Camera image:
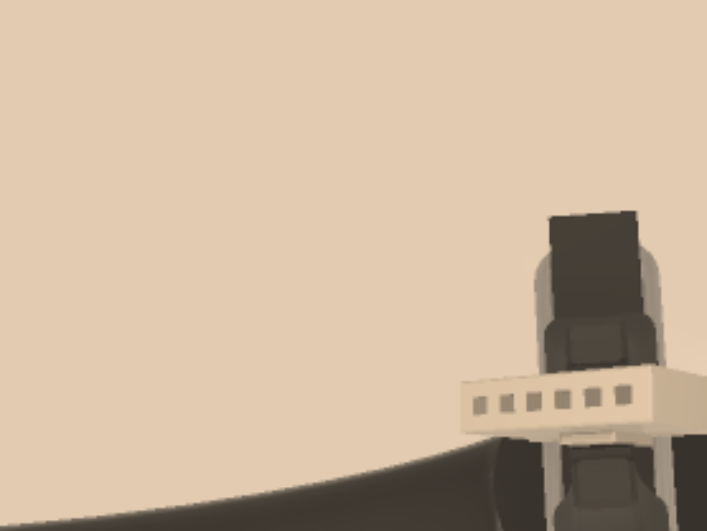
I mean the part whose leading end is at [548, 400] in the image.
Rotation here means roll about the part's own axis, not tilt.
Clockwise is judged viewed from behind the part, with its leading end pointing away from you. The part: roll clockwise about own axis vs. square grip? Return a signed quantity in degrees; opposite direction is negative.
-3
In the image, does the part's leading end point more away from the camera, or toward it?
Toward
